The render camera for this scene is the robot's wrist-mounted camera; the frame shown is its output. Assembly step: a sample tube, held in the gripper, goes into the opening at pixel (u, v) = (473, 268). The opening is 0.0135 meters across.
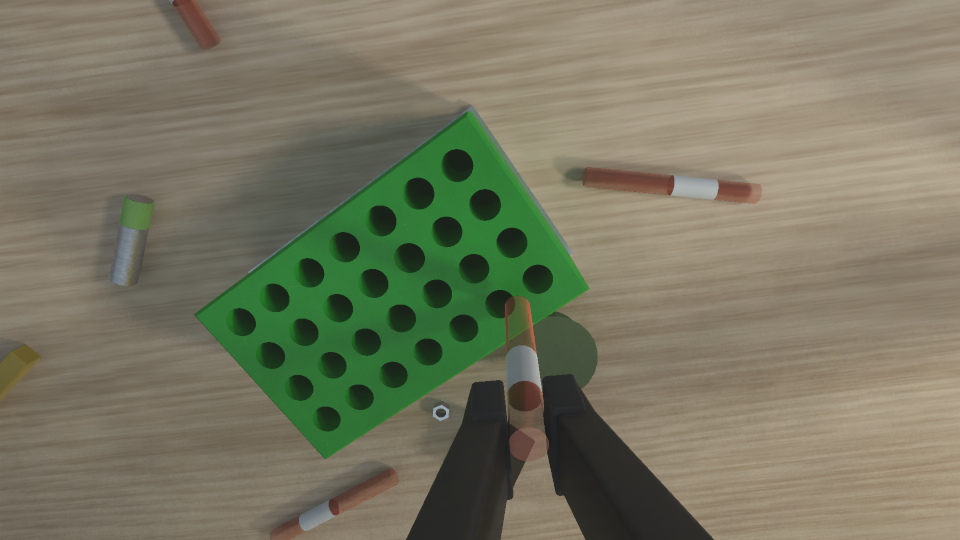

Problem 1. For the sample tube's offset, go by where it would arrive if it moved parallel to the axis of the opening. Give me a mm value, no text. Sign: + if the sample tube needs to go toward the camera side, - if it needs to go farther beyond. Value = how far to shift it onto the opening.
15.5
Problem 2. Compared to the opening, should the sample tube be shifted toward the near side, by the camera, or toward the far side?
Toward the near side, 15.5 mm.
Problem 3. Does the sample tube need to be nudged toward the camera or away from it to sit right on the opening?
Toward it
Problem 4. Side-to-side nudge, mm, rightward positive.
-17.7 mm
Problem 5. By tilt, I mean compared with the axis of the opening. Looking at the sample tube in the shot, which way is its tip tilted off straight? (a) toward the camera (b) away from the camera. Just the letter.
a
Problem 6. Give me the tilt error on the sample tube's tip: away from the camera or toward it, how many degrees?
Toward the camera, 3°
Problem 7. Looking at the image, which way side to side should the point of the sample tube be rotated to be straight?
Left
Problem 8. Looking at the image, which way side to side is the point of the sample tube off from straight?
Right
